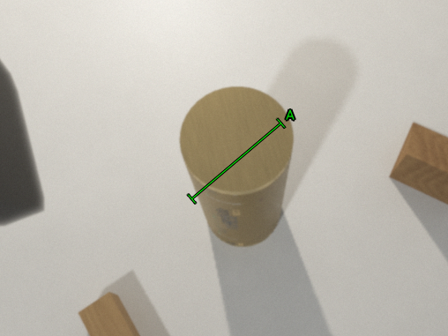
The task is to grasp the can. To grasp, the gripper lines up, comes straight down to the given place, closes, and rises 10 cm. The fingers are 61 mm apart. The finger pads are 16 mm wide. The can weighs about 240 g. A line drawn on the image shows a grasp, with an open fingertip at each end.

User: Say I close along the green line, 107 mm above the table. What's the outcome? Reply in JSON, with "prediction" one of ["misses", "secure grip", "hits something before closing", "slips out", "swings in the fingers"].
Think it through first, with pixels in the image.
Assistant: Open fingertips: (191, 198) and (281, 123)
Way in: clear.
The fingers overlap it by 27 mm from their tips.
Width at the pads: 52 mm
Once gripped, the pads press on it head-on.
Weight: about 240 g
Center of mass: (240, 180), 1 mm horizontally from the middle of where it's gripped
The pads can hold that.
Answer: {"prediction": "secure grip"}
